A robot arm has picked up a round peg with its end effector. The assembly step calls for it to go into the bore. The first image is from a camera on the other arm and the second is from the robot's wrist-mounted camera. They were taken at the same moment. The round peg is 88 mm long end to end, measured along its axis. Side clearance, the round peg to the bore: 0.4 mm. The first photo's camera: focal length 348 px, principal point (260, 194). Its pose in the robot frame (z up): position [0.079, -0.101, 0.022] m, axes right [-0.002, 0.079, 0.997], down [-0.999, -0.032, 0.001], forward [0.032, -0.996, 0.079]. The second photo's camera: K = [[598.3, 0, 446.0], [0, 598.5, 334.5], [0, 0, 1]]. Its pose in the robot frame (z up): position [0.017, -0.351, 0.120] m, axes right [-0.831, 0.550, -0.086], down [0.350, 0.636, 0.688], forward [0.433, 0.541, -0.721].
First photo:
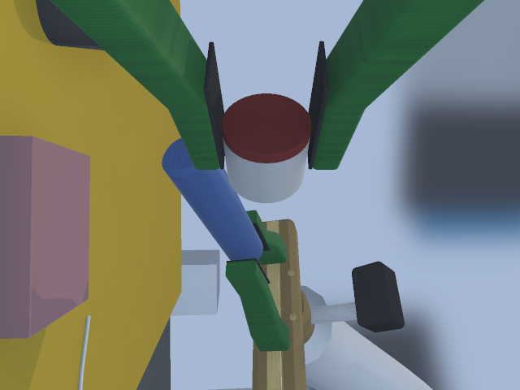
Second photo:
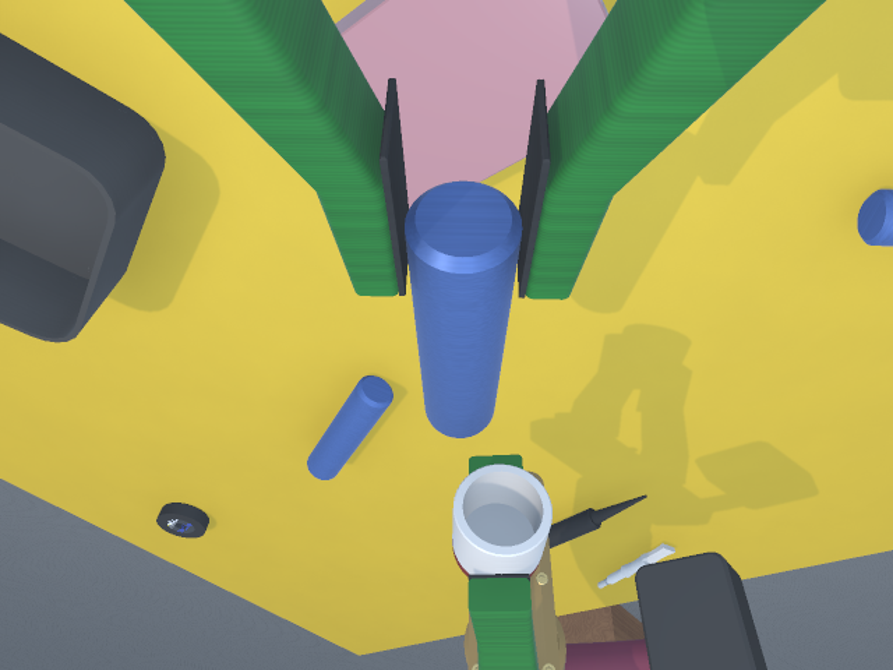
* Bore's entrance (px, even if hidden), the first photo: (265, 172)
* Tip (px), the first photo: (184, 151)
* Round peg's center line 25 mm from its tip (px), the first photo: (208, 189)
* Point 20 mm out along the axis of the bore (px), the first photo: (265, 204)
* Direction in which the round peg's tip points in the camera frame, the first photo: [-0.24, -0.56, -0.79]
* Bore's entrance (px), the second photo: (502, 507)
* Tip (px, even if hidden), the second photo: (459, 407)
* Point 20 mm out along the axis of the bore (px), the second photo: (508, 470)
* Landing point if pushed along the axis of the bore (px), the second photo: (459, 412)
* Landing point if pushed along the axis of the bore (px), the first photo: (183, 147)
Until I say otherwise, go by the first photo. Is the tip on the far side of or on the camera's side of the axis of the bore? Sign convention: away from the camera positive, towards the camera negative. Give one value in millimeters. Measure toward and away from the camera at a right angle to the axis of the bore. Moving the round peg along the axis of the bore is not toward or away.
17.4
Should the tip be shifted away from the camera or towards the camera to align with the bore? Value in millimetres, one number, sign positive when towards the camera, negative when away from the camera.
17.4
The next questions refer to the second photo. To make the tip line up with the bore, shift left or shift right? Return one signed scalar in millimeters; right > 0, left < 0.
14.8
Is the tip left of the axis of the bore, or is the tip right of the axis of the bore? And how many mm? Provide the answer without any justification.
14.8 mm left
